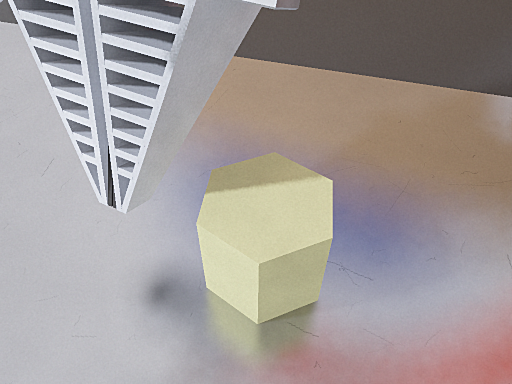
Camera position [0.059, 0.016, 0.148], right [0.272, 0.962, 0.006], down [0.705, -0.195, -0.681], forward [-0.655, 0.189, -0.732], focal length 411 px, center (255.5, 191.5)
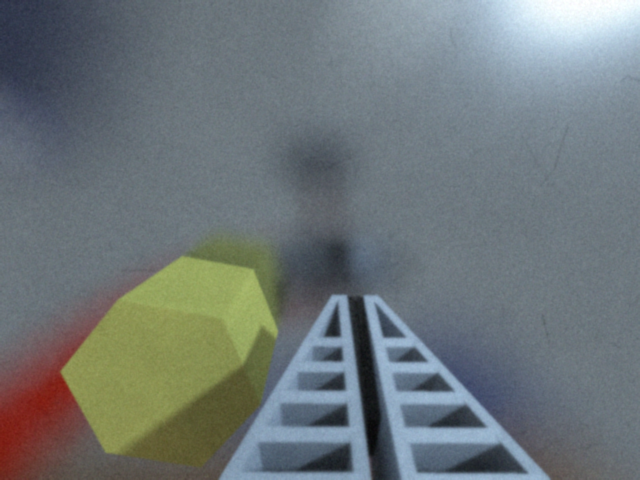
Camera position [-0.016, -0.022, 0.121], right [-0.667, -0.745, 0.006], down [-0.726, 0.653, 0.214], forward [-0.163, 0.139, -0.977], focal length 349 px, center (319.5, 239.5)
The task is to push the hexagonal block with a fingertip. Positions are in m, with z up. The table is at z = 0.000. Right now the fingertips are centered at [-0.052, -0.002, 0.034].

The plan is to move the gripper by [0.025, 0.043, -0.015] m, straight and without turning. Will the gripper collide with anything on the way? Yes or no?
Yes

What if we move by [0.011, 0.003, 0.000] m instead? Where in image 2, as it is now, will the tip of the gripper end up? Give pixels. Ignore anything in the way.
[319, 293]

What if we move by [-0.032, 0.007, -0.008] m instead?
[401, 389]
